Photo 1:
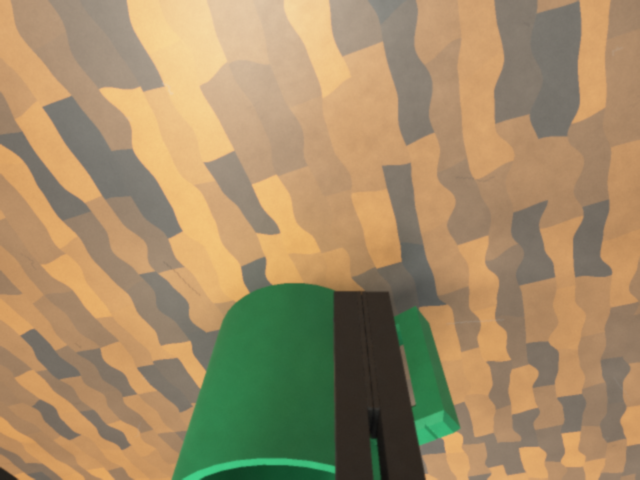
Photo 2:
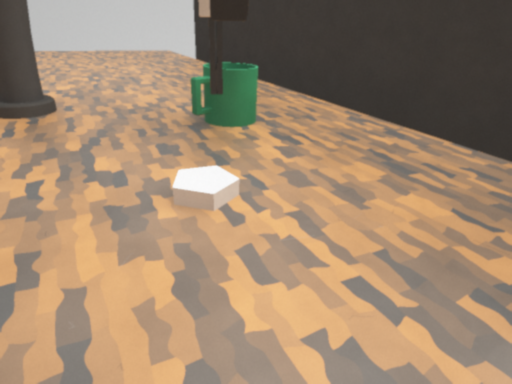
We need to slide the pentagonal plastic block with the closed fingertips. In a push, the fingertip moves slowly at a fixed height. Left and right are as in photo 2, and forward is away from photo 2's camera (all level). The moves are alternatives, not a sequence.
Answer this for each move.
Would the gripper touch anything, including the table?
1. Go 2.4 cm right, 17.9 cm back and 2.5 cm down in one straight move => No.
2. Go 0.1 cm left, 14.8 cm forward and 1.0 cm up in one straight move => Yes.
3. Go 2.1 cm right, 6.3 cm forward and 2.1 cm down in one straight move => Yes.
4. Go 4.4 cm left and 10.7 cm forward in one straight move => Yes.
